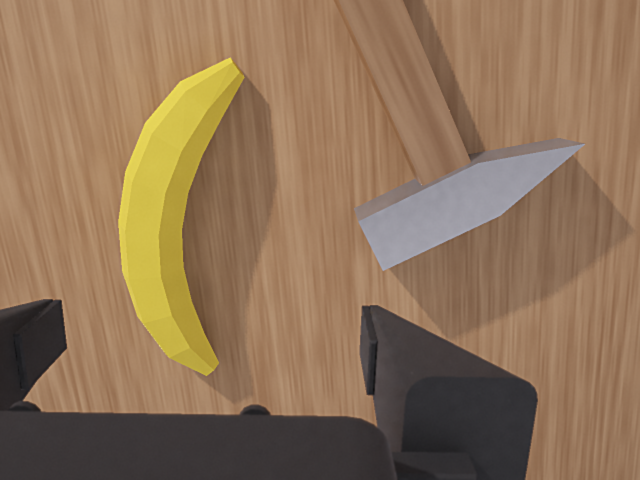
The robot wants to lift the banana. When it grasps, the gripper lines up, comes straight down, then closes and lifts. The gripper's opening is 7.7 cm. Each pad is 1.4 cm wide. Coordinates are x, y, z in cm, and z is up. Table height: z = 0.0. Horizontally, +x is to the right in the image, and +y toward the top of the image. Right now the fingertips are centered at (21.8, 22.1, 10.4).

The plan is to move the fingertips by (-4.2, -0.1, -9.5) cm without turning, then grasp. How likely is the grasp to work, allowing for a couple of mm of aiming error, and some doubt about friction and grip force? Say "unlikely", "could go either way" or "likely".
likely

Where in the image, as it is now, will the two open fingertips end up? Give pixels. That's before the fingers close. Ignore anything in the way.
(66, 230) and (245, 234)
